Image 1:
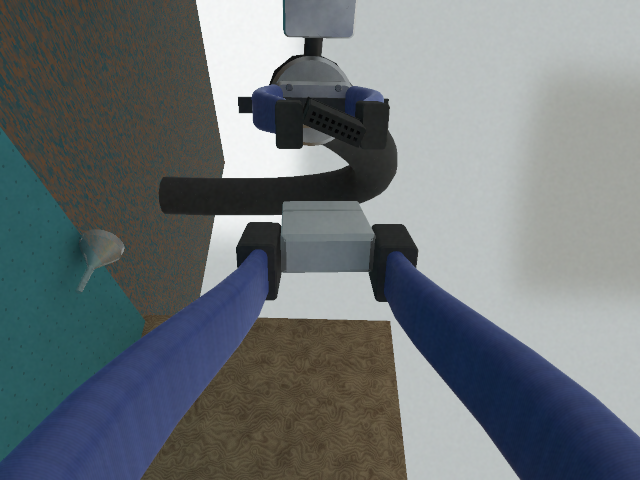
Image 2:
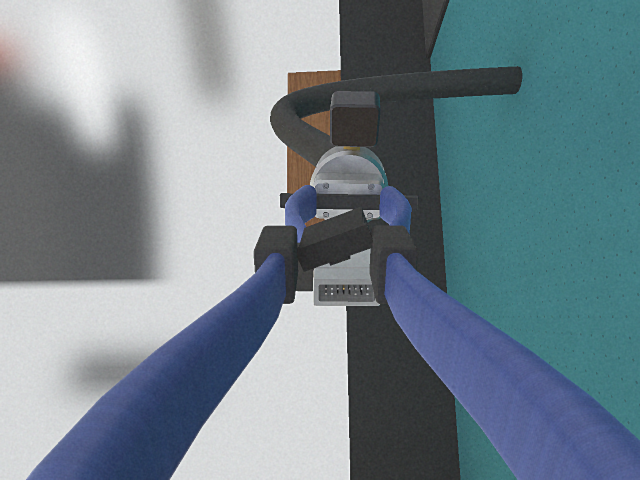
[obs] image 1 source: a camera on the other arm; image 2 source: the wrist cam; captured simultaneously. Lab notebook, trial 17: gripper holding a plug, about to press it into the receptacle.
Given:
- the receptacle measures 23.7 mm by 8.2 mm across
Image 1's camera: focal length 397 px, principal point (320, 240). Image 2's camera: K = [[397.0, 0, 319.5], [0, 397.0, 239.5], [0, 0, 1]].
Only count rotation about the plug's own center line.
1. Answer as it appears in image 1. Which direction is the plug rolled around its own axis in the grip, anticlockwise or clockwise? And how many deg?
Clockwise, 22°
